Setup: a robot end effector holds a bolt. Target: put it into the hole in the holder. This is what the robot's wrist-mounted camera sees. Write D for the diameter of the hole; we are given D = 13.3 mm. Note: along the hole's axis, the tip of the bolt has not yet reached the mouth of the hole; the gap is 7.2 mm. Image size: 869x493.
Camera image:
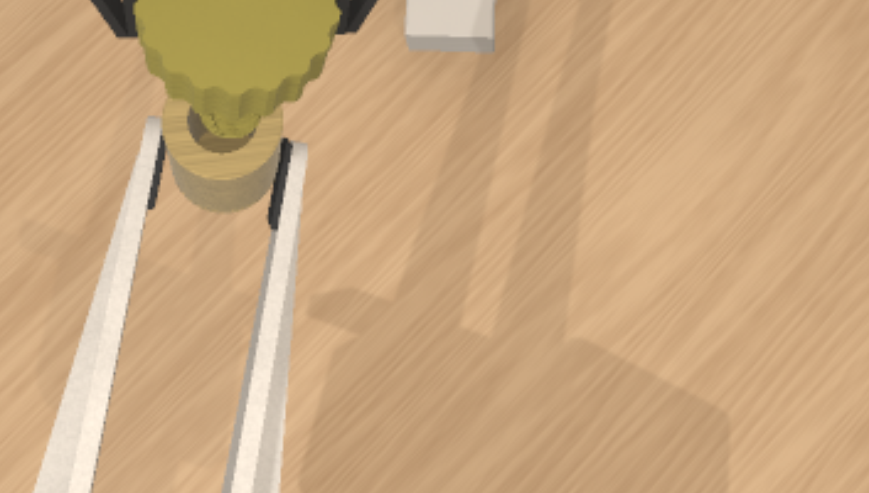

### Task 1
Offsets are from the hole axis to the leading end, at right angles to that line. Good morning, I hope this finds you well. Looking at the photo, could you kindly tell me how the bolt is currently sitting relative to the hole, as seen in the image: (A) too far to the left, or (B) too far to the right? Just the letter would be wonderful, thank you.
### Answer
B
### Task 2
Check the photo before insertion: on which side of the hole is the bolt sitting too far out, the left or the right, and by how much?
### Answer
The right, 1.6 mm
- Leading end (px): [230, 108]
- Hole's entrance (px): [222, 118]
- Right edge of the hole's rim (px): [257, 116]
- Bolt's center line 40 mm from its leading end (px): [236, 20]
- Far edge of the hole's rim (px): [221, 85]
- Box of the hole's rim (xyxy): [187, 85, 257, 153]
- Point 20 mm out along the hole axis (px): [220, 83]
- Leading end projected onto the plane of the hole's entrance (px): [231, 120]
